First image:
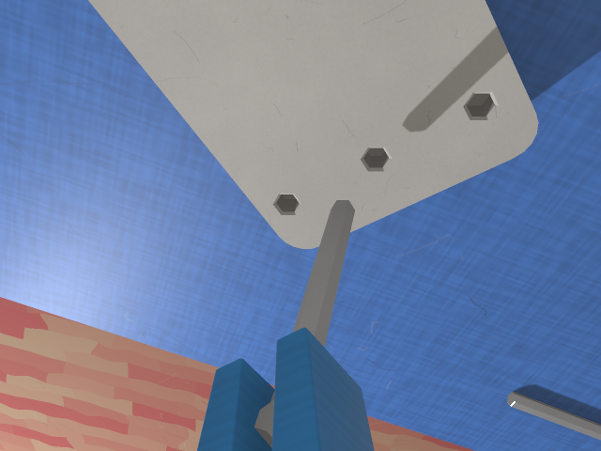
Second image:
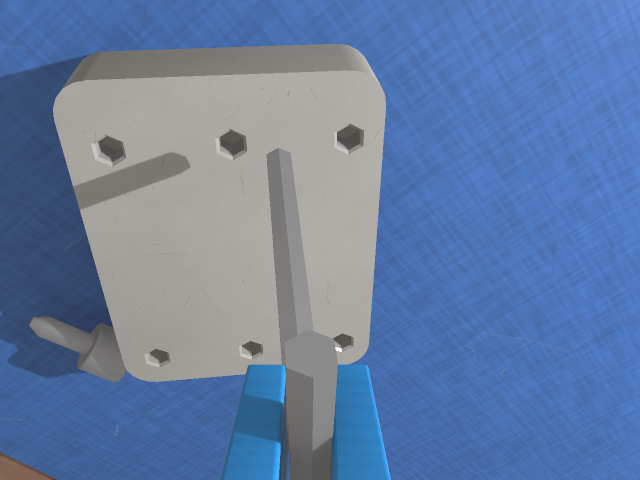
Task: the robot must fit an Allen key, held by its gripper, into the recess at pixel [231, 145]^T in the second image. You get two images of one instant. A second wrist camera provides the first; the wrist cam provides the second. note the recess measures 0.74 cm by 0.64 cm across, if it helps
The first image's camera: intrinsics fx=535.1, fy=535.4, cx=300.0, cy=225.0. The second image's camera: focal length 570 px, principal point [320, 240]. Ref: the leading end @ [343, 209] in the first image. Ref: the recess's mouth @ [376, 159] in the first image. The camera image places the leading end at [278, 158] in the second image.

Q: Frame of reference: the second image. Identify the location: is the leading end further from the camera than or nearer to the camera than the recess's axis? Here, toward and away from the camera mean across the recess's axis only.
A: nearer
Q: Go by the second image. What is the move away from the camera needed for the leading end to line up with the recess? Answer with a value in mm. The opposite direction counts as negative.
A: 3
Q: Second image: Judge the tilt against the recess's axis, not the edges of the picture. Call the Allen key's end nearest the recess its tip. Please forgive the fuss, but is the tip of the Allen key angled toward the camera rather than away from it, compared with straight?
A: Yes
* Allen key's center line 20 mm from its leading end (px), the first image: [333, 245]
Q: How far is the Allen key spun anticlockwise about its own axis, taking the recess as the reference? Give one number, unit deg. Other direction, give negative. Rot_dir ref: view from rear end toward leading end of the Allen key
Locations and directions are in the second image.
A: 0
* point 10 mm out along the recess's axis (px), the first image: [376, 176]
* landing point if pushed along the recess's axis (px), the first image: [345, 183]
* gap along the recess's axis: 14 mm
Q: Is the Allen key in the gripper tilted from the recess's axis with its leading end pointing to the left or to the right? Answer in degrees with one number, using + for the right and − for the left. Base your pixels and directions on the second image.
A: 0
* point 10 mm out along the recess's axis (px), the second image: [230, 162]
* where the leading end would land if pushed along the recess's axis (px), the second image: [275, 134]
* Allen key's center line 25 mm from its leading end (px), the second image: [285, 227]
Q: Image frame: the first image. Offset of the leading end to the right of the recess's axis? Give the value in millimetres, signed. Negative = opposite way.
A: -9
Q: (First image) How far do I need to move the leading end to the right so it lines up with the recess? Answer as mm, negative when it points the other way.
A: 9
